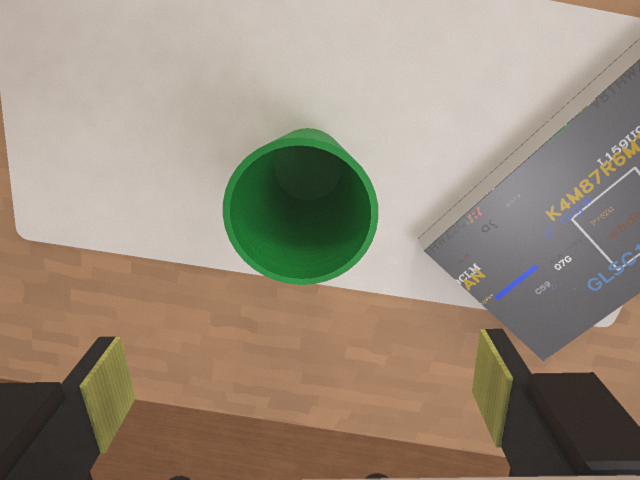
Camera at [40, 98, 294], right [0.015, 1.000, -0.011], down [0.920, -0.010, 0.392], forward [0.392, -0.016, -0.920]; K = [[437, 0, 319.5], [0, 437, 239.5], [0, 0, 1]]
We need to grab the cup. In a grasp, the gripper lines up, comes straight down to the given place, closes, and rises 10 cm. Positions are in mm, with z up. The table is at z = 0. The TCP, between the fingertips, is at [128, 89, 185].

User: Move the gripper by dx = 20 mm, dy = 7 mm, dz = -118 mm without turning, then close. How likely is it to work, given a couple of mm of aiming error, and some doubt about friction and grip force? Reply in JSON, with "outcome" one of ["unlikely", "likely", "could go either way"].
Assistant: {"outcome": "unlikely"}

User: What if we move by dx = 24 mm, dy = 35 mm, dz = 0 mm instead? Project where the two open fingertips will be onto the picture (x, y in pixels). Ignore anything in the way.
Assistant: [247, 425] and [574, 420]

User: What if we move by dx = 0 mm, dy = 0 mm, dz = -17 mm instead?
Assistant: [149, 335] and [459, 329]

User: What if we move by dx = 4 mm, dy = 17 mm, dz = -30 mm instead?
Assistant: [208, 324] and [495, 318]

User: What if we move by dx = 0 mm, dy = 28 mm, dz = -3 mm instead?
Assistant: [219, 359] and [561, 353]
